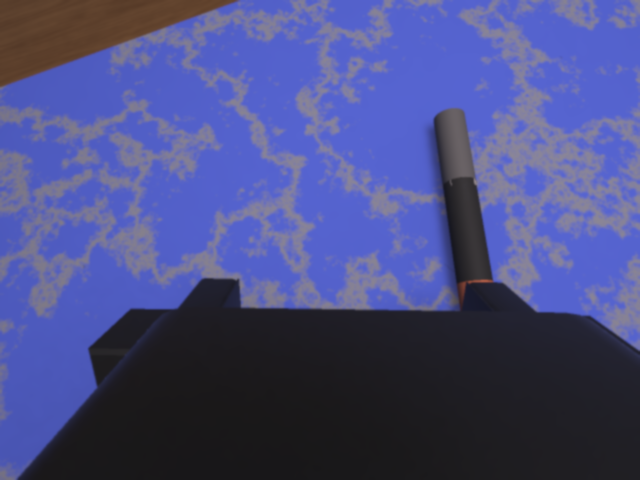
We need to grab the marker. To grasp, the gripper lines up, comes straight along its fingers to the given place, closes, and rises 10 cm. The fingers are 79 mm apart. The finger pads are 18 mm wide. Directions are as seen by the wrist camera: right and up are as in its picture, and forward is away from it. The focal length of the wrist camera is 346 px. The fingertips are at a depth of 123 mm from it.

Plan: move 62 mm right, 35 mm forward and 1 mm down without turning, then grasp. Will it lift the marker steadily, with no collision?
Yes.
